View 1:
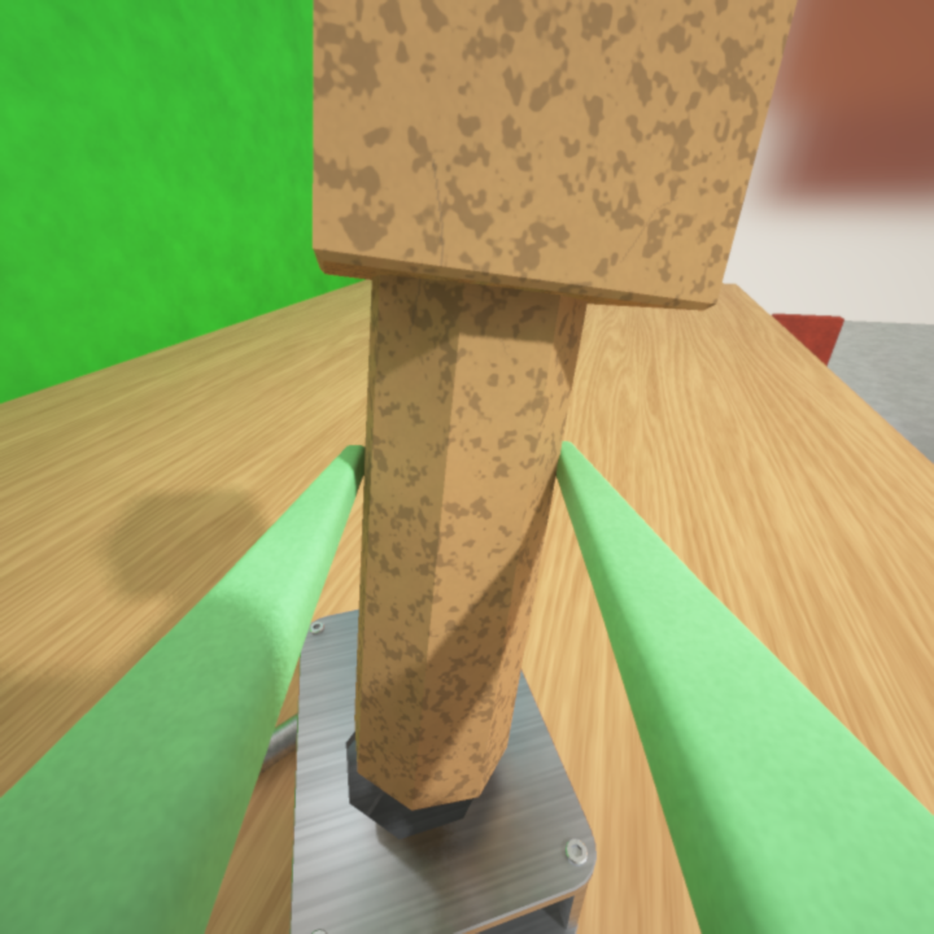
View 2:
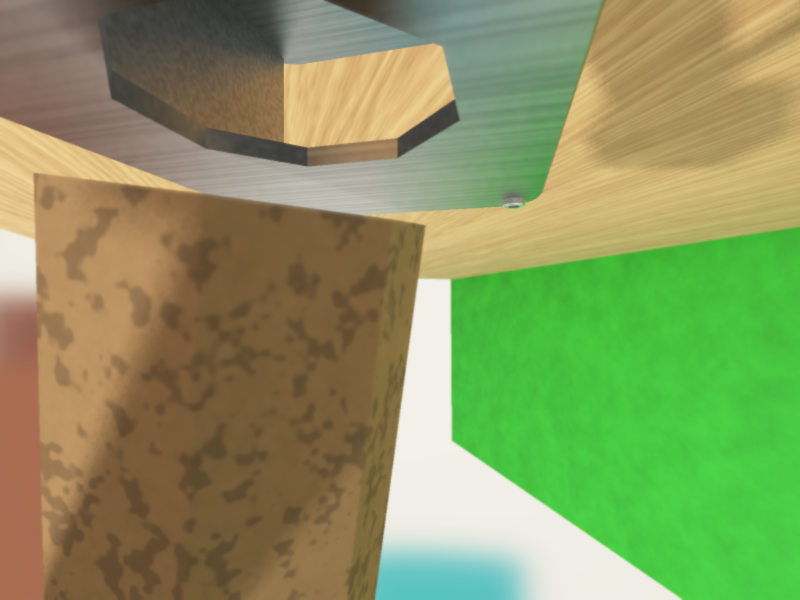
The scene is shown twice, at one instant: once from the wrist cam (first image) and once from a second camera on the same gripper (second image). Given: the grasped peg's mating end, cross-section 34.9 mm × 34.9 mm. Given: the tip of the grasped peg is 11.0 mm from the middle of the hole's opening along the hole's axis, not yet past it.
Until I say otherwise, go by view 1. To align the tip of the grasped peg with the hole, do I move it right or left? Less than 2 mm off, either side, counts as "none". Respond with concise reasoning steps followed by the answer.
Tip at (429, 732), hole at (417, 751)
Gap along the axis ≈ 11.0 mm
Pushed straight in, it lands at (432, 757)
Its miss has a component of 13.7 px right
Scale that way ≈ 3.97 px/mm
Offset = 13.7 / 3.97 = 3.5 mm
So: left
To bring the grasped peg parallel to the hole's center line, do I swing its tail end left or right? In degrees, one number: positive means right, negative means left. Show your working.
Tip at (429, 732)
50 mm back along its center line: (449, 550)
If it were straight, that would be at (414, 579)
The difference has a component of 40.4 px right
At about 5.06 px/mm, that's 40.4 / 5.06 = 8.0 mm
Its tail end leans asin(8.0 / 50) = 9° that way, so its tip points left
So: -9
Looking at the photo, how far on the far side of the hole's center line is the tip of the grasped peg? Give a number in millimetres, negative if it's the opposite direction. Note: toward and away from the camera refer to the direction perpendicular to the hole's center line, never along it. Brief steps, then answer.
View 1: tip at (429, 732), hole at (417, 751)
View 2: tip at (257, 203), hole at (295, 110)
Let g be the gap along the axis, d the offset away from view 1's camera, and s the offset to the right in view 1
s ≈ 3.5 mm
In view 1 it looks 3.3 mm out along the axis: 0.49 g + 0.87 d - 0.02 s = 3.3
In view 2 it looks 9.7 mm out along the axis: 0.91 g + 0.39 d + 0.17 s = 9.7
Solving: g = 11.0 mm, d = -2.3 mm
So: -2.3
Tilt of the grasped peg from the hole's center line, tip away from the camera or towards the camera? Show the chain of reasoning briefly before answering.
Tip at (429, 732)
50 mm back along its center line: (449, 550)
If it were straight, that would be at (414, 579)
The difference has a component of 28.8 px away from the camera
At about 3.43 px/mm, that's 28.8 / 3.43 = 8.4 mm
Its tail end leans asin(8.4 / 50) = 10° that way, so its tip points towards the camera
So: towards
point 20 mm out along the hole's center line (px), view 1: (411, 703)
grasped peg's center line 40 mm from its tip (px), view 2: (236, 527)
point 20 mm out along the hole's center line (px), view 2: (295, 286)
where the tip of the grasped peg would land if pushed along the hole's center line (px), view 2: (257, 102)
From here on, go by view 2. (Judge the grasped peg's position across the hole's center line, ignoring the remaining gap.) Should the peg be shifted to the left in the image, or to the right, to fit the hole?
It should be shifted to the right.
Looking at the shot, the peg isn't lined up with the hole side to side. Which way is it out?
Left
